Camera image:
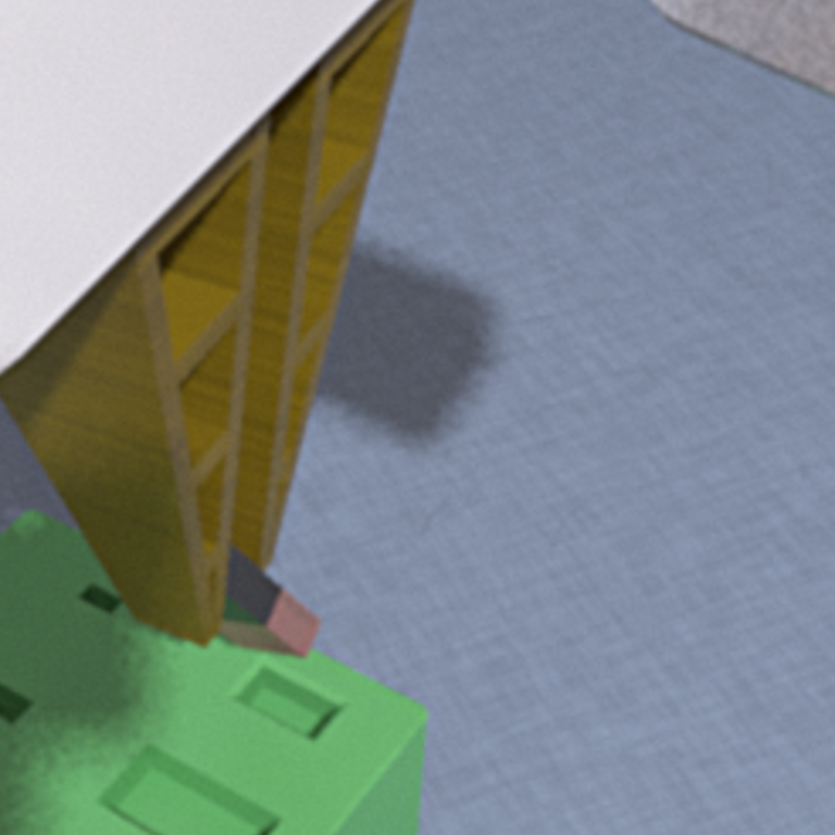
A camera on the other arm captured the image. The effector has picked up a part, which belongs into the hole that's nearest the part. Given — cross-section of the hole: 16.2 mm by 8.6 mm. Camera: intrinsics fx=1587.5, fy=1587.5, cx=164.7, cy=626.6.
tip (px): (280, 634)
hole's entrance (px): (287, 696)
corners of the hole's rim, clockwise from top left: (263, 661), (340, 701), (312, 734), (235, 692)
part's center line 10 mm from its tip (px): (246, 607)
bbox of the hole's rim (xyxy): [235, 661, 340, 734]
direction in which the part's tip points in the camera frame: [0.59, 0.44, 0.68]
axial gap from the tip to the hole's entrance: 15.8 mm
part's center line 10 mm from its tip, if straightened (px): (279, 593)
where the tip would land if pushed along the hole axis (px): (282, 694)
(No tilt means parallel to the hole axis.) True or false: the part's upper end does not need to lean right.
false
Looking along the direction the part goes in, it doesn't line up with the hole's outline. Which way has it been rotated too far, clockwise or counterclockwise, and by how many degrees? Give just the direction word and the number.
counterclockwise 6
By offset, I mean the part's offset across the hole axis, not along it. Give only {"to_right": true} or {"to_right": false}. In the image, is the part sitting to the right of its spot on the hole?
{"to_right": false}
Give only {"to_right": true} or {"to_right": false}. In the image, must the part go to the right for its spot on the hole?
{"to_right": true}
